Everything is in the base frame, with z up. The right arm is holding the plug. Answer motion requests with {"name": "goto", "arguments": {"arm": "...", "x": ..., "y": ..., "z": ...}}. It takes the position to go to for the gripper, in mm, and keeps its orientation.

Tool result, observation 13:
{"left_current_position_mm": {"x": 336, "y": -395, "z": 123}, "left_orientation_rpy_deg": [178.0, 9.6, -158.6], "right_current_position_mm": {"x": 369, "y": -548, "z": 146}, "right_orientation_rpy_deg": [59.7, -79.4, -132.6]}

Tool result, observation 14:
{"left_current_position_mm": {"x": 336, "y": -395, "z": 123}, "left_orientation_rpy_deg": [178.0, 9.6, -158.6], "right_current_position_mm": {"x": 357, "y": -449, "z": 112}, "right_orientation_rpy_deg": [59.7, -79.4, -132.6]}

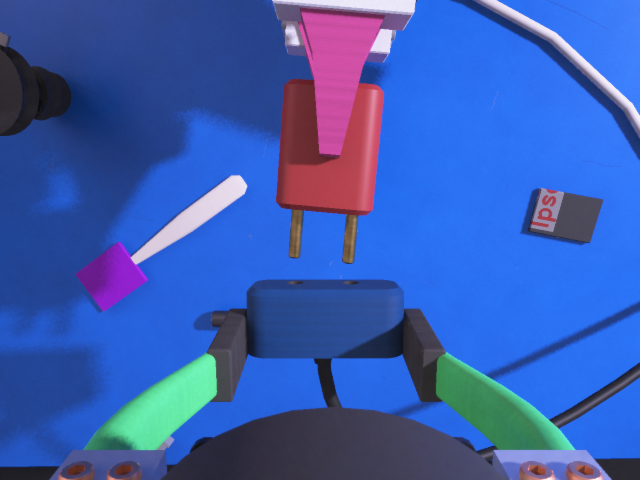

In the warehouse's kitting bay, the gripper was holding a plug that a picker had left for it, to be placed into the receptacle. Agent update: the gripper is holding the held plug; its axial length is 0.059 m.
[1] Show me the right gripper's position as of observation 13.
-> {"x": 369, "y": -548, "z": 146}
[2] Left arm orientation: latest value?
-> [178.0, 9.6, -158.6]
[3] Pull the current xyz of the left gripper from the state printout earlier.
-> {"x": 336, "y": -395, "z": 123}
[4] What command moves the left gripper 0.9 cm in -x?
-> {"name": "goto", "arguments": {"arm": "left", "x": 327, "y": -395, "z": 123}}
